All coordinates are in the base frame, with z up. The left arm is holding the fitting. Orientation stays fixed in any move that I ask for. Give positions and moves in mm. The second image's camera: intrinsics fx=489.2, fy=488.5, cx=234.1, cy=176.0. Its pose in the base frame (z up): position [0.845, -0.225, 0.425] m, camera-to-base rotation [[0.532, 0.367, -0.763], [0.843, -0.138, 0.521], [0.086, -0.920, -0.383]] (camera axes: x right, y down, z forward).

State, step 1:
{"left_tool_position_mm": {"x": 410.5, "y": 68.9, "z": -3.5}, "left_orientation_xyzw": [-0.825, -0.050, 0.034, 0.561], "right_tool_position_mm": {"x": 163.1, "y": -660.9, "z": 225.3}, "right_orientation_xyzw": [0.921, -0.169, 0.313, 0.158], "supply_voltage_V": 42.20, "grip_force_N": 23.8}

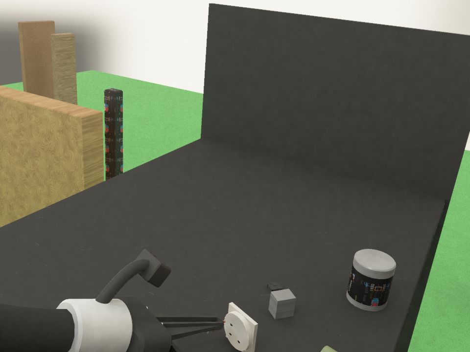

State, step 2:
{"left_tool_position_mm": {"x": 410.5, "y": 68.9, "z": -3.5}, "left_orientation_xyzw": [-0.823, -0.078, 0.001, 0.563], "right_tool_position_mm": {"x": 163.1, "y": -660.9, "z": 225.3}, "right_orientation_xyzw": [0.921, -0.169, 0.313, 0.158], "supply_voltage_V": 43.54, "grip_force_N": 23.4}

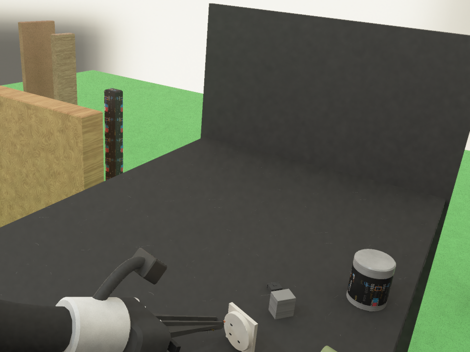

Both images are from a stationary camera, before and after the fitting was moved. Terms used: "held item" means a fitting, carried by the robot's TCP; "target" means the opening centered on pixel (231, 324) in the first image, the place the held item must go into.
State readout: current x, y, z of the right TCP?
{"x": 163.1, "y": -660.9, "z": 225.3}

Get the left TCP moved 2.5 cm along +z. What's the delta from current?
{"x": 0.0, "y": 0.0, "z": 25.0}
